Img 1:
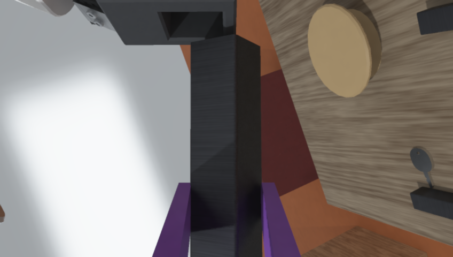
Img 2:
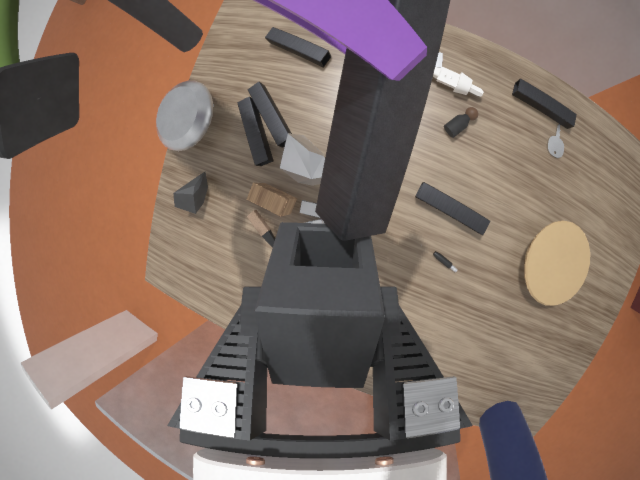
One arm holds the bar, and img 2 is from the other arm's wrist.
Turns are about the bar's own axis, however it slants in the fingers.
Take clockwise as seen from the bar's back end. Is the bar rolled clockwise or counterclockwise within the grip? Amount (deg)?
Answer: counterclockwise, 32°
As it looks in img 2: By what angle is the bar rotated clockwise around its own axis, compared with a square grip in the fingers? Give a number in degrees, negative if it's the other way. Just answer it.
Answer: -32
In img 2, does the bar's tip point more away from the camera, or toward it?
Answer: away
